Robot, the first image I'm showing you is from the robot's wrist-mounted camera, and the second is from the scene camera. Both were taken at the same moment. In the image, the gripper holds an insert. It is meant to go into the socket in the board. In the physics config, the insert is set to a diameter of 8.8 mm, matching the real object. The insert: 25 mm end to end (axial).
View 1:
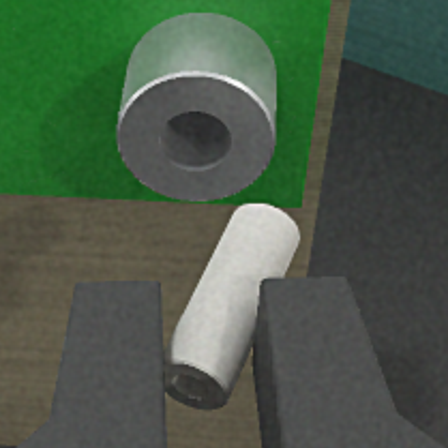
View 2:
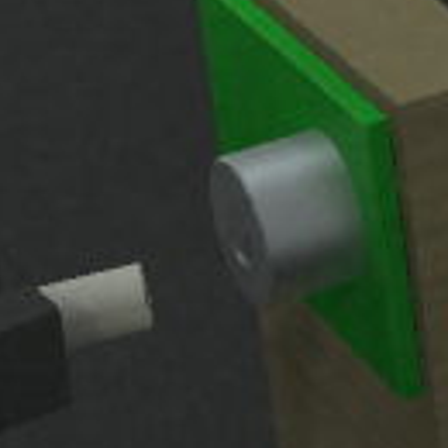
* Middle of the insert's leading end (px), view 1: (265, 229)
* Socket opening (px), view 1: (195, 141)
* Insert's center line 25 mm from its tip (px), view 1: (191, 386)
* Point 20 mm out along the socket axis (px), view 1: (185, 243)
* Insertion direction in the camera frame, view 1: [0.12, -0.76, 0.63]
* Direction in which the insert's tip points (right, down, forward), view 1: [0.41, -0.76, 0.50]
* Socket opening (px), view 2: (238, 233)
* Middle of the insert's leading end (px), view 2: (146, 295)
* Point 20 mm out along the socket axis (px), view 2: (101, 275)
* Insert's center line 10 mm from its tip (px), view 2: (72, 313)
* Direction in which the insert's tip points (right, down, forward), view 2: [0.97, -0.23, 0.10]
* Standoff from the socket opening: 1.70 cm
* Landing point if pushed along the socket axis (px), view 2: (264, 258)
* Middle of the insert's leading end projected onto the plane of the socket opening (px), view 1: (267, 144)

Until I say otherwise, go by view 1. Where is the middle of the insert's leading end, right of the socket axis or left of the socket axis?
Right

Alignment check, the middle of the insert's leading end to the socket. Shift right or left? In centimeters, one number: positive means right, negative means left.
-0.97

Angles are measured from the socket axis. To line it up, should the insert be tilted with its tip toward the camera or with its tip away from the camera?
Tilt it 5.5° with its tip away from the camera.

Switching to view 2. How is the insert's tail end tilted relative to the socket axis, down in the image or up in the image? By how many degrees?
Up, 3.3°

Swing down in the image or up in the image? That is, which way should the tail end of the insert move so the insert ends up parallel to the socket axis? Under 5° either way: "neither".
neither
